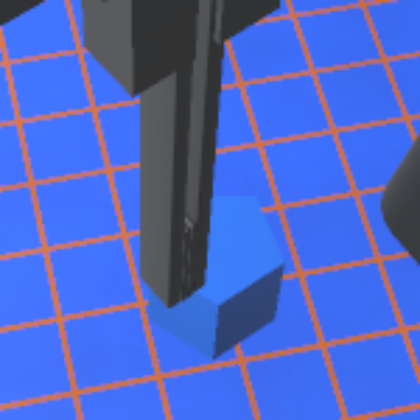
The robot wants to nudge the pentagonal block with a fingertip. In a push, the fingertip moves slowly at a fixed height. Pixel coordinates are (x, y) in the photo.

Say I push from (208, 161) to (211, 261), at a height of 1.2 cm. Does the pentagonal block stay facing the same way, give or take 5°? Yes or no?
Yes
